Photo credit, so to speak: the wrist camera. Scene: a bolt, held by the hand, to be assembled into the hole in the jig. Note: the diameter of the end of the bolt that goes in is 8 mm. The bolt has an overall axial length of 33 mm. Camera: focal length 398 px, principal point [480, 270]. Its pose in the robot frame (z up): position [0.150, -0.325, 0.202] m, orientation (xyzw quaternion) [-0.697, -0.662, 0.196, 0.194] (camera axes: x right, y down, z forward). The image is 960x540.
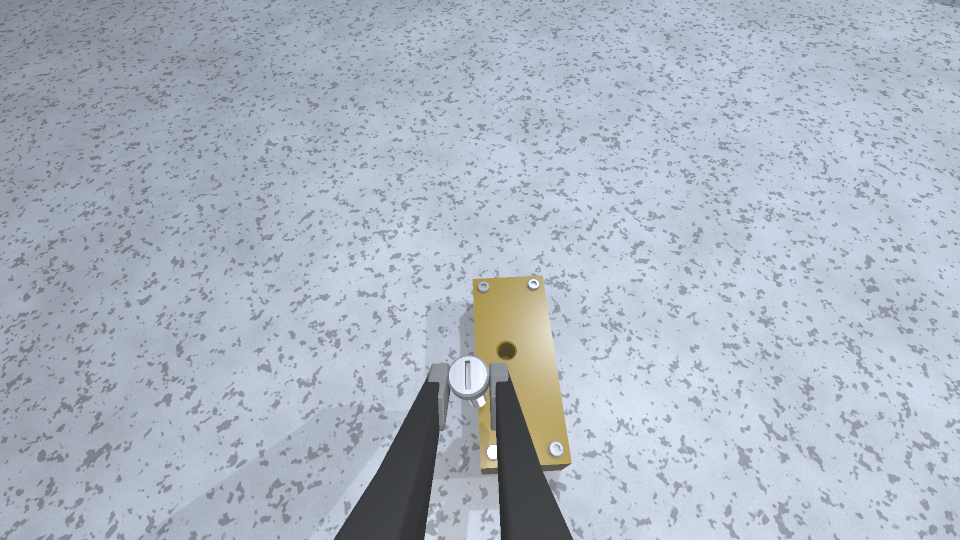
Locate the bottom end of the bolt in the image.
[478, 398]
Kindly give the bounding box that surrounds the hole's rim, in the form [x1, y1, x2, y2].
[497, 342, 515, 359]
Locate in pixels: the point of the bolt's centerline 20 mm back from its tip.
[472, 385]
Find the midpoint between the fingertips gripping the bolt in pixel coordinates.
[469, 377]
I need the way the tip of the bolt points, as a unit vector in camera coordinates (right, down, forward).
[0.11, 0.53, 0.84]
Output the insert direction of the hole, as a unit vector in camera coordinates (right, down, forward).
[0.02, 0.53, 0.85]
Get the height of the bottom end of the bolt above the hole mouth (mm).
3
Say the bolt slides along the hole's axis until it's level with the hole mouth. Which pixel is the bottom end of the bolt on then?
[478, 400]
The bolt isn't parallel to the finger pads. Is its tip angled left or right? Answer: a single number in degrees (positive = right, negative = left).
+5
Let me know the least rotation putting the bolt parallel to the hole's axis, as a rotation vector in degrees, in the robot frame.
[-5, 0, 0]
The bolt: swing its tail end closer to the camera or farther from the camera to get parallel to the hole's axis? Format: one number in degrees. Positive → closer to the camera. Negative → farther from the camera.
0
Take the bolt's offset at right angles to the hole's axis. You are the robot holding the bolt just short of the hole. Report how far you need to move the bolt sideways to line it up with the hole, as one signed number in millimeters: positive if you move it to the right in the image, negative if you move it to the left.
+12 mm
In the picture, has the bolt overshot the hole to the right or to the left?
It has overshot to the left.
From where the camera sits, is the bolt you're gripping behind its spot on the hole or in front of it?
In front
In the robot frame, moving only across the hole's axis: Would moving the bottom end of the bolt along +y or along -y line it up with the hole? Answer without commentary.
+y
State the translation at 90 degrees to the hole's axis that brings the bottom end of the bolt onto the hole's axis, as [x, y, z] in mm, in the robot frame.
[-21.8, 14.0, 0.0]
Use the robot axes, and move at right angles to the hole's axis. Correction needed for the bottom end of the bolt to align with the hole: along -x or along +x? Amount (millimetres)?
22 mm -x
